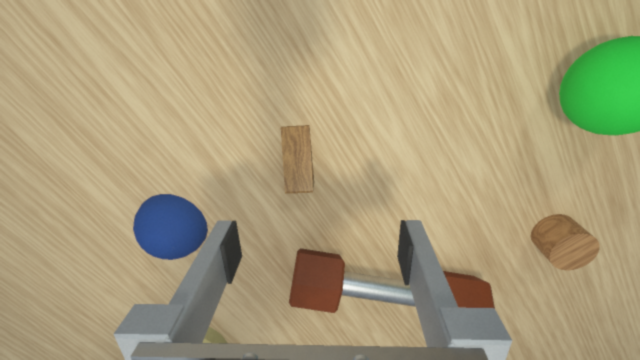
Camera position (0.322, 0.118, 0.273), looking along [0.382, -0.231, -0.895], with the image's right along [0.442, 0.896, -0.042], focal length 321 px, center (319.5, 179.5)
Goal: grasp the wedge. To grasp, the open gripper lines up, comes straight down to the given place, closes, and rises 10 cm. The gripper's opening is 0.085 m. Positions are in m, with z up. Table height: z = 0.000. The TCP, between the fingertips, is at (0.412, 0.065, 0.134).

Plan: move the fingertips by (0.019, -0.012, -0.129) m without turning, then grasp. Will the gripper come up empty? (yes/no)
no

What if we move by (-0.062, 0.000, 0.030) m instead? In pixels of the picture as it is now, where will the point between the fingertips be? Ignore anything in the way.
(241, 164)

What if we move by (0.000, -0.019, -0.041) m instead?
(295, 210)

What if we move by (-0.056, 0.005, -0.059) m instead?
(289, 112)

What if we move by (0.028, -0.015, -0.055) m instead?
(321, 228)
